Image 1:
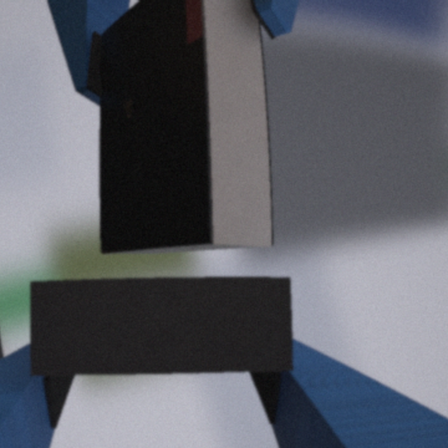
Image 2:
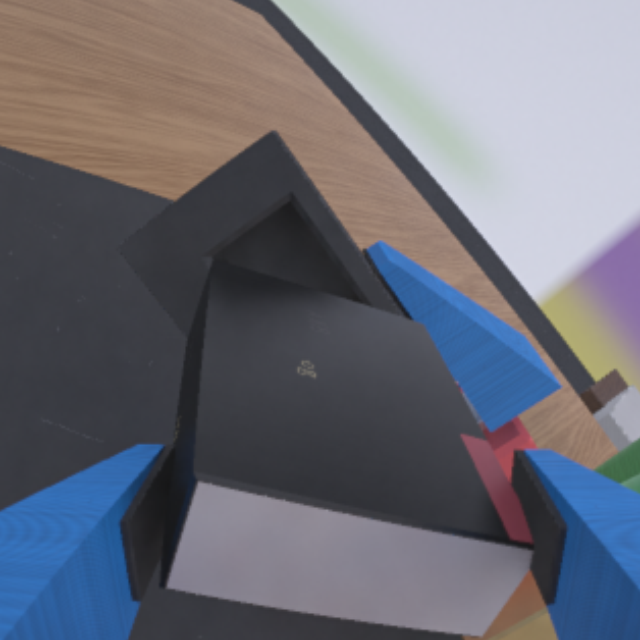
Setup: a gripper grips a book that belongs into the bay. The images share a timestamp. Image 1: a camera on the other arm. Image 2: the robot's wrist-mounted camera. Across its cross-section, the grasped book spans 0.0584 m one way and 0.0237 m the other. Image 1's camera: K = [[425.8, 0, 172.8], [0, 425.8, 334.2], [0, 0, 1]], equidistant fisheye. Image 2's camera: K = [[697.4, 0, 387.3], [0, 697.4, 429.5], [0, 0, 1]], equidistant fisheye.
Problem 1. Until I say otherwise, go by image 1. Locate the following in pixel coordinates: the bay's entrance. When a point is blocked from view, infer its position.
(181, 299)
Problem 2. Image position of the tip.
(176, 250)
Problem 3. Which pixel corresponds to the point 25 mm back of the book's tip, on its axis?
(175, 171)
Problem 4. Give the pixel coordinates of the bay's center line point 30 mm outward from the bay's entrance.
(179, 205)
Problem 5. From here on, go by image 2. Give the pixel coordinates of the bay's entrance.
(313, 317)
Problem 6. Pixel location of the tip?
(306, 330)
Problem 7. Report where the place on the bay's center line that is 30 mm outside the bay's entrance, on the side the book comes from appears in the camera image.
(313, 350)
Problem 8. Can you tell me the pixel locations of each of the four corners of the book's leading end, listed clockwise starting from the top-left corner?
(213, 260), (421, 324), (388, 393), (188, 338)
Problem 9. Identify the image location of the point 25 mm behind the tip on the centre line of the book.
(315, 376)
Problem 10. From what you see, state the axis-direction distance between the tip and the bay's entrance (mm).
15.7
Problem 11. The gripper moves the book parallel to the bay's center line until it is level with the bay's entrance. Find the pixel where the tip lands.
(306, 314)
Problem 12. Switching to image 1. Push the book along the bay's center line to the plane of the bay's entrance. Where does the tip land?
(177, 299)
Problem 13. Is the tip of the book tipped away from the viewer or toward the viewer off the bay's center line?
Away
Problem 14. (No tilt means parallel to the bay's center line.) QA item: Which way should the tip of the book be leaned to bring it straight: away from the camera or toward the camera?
The tip should be leaned 10° toward the camera.
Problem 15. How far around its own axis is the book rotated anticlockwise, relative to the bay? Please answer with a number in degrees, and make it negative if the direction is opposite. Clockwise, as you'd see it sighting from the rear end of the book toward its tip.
35
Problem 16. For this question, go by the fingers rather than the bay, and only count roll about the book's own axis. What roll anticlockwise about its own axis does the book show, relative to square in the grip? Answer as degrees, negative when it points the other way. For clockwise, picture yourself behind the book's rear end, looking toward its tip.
-21
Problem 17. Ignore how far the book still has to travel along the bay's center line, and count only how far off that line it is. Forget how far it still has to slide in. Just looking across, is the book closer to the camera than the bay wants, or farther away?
farther away
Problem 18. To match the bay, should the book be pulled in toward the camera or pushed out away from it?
Pulled in
